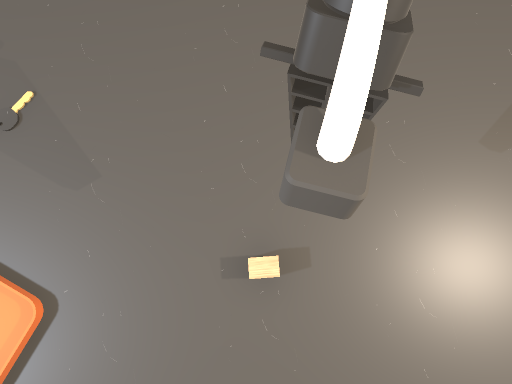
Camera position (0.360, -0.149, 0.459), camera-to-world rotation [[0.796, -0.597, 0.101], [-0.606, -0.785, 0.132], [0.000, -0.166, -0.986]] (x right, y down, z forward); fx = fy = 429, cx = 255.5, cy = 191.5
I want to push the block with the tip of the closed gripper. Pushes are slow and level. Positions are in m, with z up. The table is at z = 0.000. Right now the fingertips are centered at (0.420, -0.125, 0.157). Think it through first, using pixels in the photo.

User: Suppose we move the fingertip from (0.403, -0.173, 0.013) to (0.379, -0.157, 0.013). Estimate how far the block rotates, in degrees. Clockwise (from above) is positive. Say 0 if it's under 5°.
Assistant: Center of mass: (263, 267)
Path: (302, 257) to (274, 259)
Looking along the push, its line passes 0.007 m right of the center of mass.
Pushing on the right turns it counterclockwise.
Answer: -13
